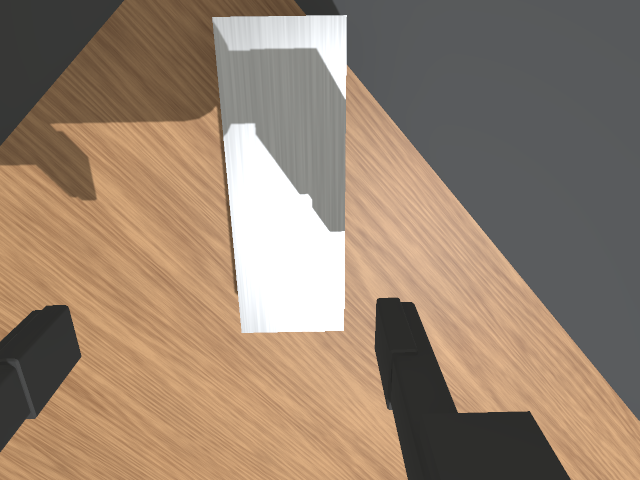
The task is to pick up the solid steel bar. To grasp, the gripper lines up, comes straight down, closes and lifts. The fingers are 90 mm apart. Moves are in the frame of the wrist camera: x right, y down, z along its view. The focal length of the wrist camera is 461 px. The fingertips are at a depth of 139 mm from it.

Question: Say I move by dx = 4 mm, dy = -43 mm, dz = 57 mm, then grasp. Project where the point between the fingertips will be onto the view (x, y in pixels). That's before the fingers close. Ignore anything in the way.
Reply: [263, 200]

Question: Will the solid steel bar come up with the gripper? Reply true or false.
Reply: true

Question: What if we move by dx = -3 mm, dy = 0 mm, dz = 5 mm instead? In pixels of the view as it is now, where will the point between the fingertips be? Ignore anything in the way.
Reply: [218, 325]

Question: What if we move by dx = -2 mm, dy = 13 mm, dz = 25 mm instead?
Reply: [235, 350]
